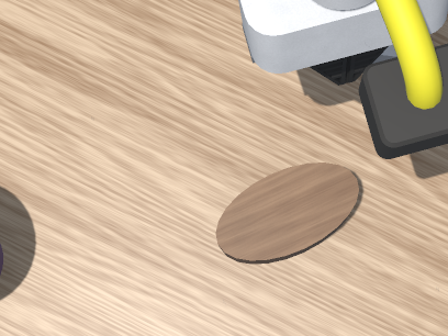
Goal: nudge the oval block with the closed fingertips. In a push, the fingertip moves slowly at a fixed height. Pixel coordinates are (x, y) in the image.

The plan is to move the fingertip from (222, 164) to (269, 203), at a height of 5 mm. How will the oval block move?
It slides along with almost no turn.

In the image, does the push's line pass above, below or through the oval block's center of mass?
Through it

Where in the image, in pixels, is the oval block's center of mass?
(287, 214)

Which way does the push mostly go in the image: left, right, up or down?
right
